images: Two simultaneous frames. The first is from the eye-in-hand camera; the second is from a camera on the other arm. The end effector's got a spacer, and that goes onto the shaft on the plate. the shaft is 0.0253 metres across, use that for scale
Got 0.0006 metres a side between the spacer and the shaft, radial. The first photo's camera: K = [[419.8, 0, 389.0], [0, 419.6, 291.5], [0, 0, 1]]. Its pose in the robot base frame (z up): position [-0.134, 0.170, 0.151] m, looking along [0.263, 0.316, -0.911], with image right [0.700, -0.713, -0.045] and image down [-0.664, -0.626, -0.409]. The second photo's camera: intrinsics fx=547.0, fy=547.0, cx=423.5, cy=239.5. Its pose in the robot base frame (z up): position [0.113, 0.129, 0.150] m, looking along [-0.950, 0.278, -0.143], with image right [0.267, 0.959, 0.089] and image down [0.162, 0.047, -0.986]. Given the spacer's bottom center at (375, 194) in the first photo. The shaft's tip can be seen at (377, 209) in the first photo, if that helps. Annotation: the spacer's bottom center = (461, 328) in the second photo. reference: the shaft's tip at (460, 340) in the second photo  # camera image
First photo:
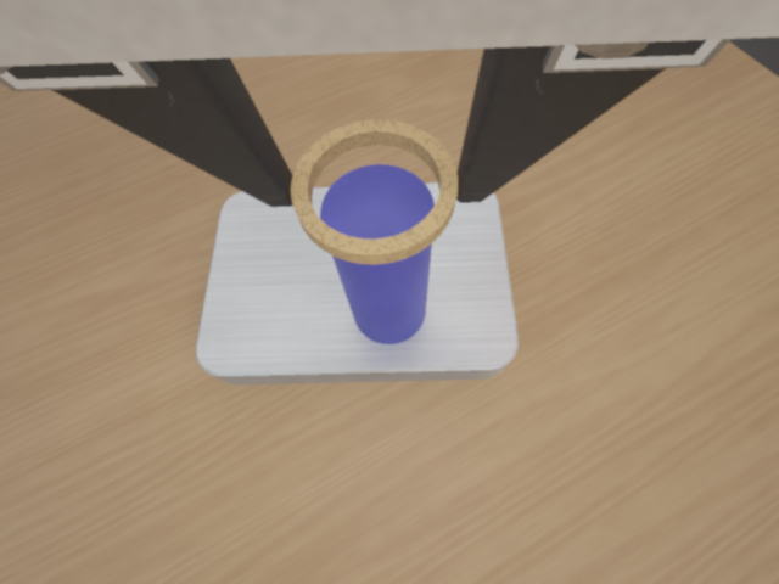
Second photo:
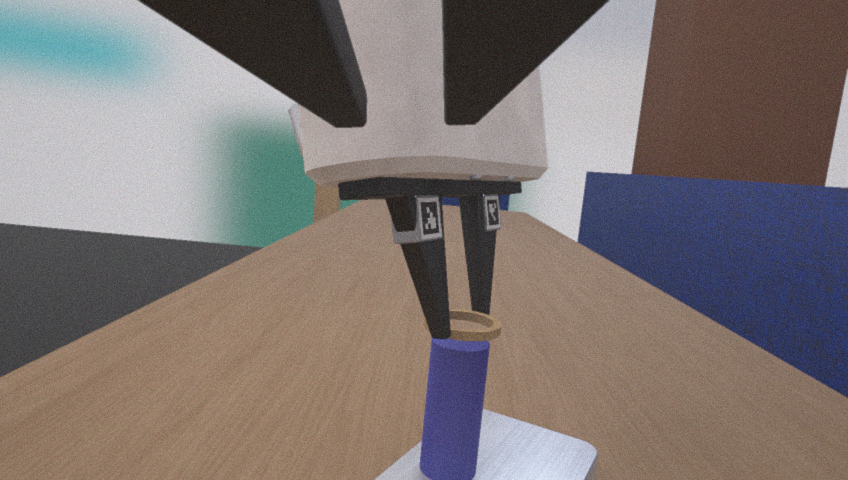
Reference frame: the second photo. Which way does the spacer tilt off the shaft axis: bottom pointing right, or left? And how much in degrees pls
0 degrees
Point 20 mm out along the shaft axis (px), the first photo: (369, 143)
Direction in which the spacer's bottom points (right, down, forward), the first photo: [0.04, 0.41, 0.91]
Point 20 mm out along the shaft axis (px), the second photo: (465, 295)
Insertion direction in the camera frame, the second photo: [-0.09, 0.99, 0.14]
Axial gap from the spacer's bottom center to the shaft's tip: 5.5 mm
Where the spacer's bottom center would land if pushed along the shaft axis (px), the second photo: (460, 340)
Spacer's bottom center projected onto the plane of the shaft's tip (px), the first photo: (377, 209)
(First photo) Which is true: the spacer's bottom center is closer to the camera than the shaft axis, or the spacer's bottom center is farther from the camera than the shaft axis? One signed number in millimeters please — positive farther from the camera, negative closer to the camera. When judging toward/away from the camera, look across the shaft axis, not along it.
0.0
